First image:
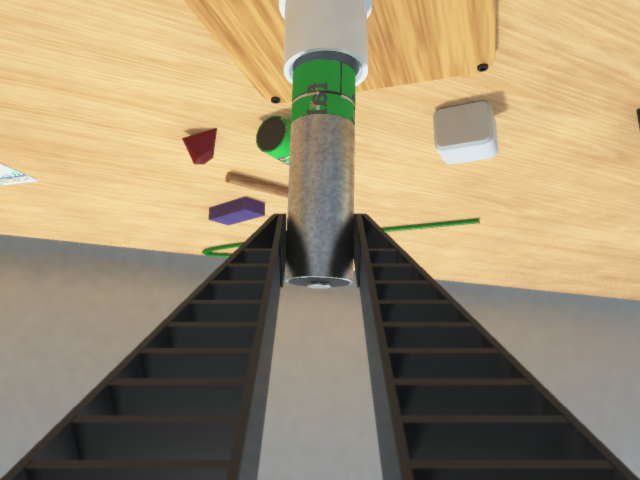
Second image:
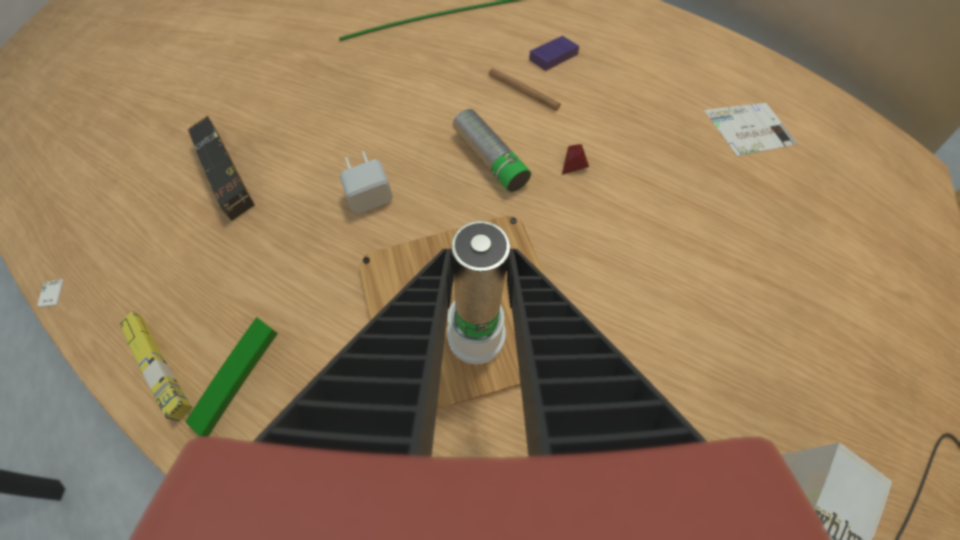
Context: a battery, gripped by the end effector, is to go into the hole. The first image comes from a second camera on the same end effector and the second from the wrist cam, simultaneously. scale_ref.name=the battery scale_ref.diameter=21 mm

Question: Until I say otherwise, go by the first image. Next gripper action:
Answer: Tilt the battery's rear end 2° toward the camera, pivoting on its tip. Move the battery 1.3 mm away from the camera. Then guide it straight in.
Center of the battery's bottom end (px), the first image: [324, 75]
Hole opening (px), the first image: [325, 72]
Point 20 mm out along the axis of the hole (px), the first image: [326, 126]
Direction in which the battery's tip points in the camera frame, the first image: [0.03, -0.98, 0.22]
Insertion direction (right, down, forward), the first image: [0.00, -0.97, 0.25]
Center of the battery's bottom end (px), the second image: [477, 318]
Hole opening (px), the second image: [476, 317]
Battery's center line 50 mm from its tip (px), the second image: [479, 270]
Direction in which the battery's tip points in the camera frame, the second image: [-0.03, 0.47, 0.88]
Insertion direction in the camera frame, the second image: [0.00, 0.44, 0.90]
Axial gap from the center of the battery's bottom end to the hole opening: 2.0 mm
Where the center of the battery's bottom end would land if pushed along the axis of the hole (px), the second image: [477, 319]
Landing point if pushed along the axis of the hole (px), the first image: [324, 69]
